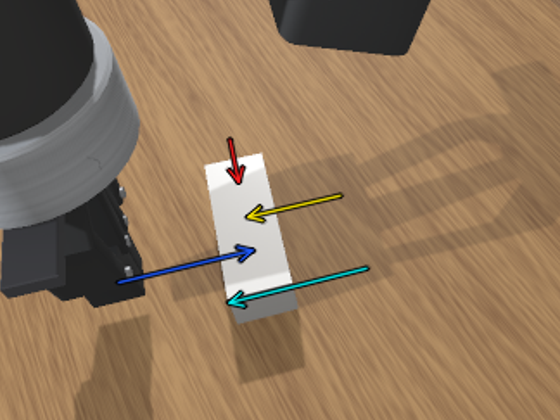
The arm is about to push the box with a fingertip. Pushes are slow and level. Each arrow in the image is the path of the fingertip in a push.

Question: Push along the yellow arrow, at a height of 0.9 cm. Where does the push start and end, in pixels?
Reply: From (340, 195) to (248, 217)

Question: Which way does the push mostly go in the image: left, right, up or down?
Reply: left

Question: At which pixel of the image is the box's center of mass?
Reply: (250, 234)

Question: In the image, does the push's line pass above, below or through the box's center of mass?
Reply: Above it

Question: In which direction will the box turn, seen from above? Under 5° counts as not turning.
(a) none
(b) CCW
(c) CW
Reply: b
